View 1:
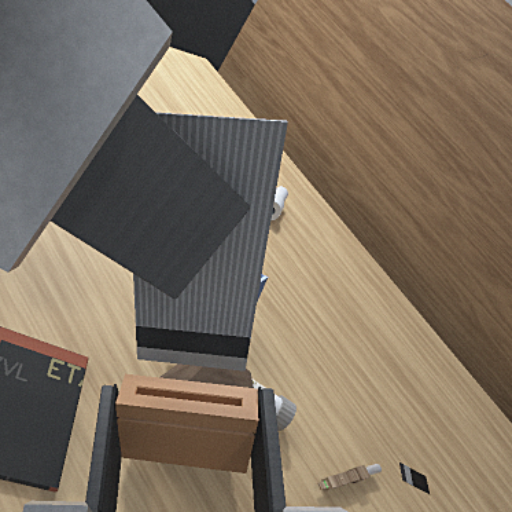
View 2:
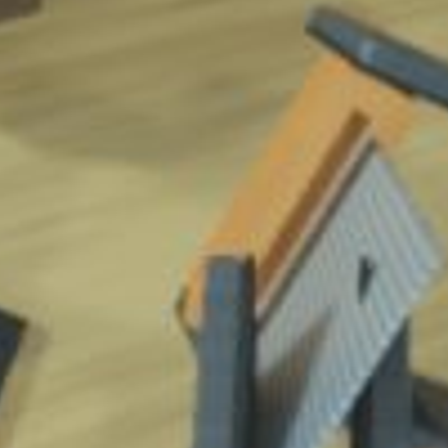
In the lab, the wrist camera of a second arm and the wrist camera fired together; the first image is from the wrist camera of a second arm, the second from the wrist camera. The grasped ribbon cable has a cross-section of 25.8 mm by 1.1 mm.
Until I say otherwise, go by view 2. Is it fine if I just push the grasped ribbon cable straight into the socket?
Yes. It's lined up and straight, so guide it straight in.
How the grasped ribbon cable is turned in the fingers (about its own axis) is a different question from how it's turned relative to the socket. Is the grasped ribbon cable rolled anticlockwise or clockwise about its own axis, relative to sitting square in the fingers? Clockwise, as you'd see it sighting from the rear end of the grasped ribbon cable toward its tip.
clockwise
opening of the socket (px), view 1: (188, 395)
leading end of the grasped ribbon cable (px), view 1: (190, 363)
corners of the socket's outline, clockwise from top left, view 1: (137, 386), (241, 398), (241, 405), (135, 393)
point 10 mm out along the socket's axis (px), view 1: (190, 367)
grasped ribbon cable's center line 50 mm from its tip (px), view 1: (204, 139)
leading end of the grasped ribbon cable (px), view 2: (307, 236)
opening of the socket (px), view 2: (302, 215)
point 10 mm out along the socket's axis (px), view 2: (306, 234)
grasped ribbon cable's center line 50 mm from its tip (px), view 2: (339, 391)
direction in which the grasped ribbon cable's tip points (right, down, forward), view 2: [-0.05, -0.16, 0.99]
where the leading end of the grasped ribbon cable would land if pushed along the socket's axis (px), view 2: (302, 214)
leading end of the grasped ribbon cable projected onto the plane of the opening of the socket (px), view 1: (188, 396)
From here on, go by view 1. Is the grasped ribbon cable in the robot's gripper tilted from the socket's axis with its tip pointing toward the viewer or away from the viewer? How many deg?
0 deg
